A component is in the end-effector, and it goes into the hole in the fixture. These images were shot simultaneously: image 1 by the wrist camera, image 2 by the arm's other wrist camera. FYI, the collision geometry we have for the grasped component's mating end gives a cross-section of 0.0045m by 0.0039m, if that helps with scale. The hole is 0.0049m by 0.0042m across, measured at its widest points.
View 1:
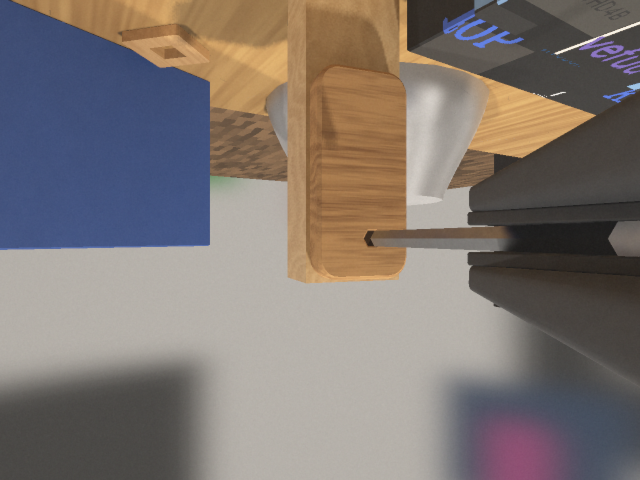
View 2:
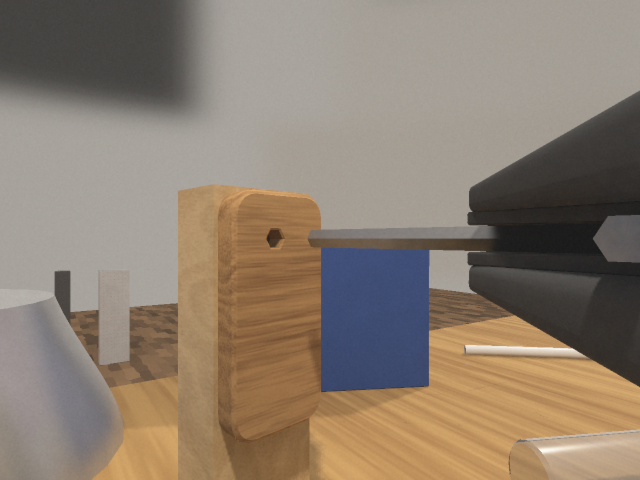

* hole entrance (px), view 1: (372, 238)
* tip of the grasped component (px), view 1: (377, 238)
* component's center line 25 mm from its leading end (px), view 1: (440, 238)
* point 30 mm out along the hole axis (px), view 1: (440, 238)
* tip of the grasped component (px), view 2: (313, 238)
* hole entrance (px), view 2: (275, 238)
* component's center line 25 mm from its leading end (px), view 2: (407, 238)
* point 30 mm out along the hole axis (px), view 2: (375, 238)
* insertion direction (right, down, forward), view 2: [-0.69, 0.00, 0.72]
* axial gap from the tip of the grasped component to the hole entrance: 10 mm
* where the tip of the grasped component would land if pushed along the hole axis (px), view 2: (287, 238)
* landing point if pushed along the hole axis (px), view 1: (361, 238)

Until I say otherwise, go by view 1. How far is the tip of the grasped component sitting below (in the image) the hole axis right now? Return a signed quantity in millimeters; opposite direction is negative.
0

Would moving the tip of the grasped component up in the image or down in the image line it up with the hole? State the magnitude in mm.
0 mm

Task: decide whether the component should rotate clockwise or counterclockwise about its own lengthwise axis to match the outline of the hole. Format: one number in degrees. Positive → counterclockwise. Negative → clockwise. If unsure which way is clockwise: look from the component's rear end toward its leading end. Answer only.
0

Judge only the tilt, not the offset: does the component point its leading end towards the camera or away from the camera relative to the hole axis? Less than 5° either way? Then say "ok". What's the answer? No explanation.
ok

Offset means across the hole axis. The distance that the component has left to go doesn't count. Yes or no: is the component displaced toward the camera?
Yes

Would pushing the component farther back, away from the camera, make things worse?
No

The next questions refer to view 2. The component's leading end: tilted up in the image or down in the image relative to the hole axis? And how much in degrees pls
0°
